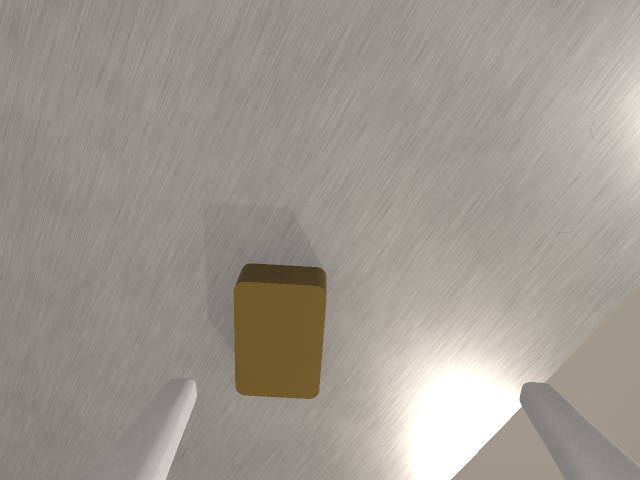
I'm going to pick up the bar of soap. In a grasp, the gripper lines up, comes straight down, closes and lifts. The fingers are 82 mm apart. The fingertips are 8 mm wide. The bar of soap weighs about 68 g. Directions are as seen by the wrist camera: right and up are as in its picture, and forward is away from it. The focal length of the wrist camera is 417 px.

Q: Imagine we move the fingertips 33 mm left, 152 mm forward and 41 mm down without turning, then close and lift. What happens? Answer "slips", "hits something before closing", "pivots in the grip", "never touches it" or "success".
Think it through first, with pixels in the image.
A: Open fingertips: [215, 367] and [347, 368]
Their height above the table: 9 mm
Way in: clear.
The fingers overlap it by 13 mm from their tips.
Width at the pads: 49 mm
Once gripped, the pads press on it head-on.
Weight: about 68 g
Center of mass: [280, 332], 28 mm horizontally from the middle of where it's gripped
The pads can hold that.
Answer: success
